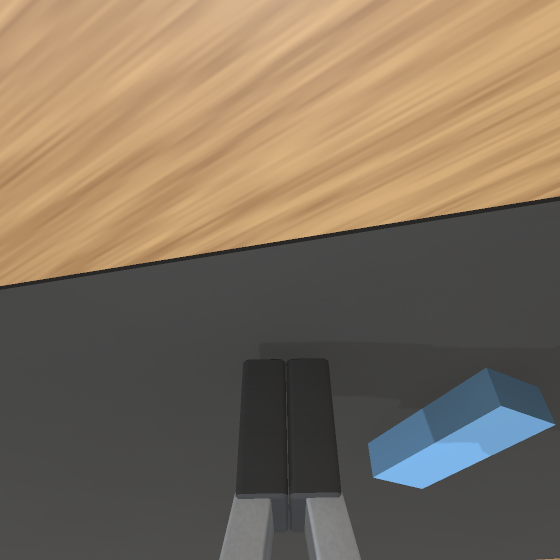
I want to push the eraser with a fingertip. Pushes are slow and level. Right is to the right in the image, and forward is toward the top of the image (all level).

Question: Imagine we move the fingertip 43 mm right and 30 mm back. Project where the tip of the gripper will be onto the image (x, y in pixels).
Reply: (427, 436)

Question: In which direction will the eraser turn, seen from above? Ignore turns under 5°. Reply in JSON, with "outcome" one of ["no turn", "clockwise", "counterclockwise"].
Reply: {"outcome": "counterclockwise"}

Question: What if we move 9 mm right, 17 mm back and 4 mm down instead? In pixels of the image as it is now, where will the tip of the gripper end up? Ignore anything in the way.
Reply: (315, 402)
